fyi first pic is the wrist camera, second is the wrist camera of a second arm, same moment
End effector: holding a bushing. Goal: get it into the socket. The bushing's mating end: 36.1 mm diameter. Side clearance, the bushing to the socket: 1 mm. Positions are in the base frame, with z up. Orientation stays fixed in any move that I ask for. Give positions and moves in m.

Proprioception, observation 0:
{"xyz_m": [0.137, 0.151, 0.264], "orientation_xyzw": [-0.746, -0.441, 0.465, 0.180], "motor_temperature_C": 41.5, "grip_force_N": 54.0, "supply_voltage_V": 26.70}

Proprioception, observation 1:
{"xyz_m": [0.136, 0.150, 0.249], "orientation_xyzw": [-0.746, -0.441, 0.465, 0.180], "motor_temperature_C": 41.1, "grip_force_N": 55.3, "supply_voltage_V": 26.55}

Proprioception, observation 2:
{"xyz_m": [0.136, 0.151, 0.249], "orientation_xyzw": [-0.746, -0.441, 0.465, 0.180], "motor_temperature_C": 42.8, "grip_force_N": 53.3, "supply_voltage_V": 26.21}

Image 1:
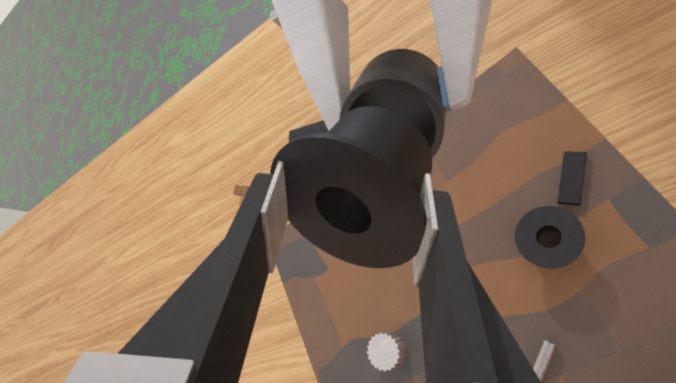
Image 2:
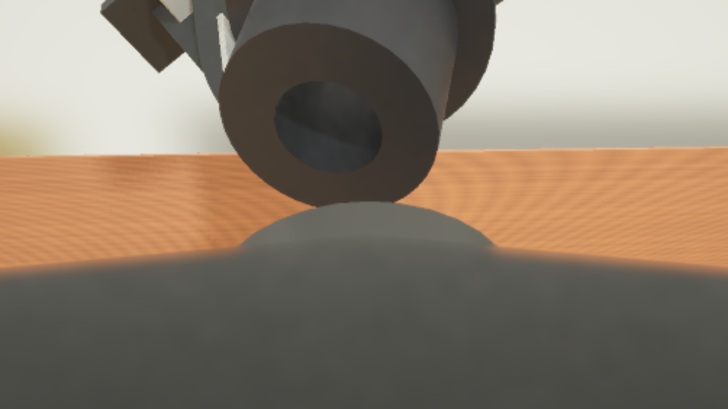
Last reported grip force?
53.3 N
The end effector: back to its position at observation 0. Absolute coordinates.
[0.137, 0.151, 0.264]
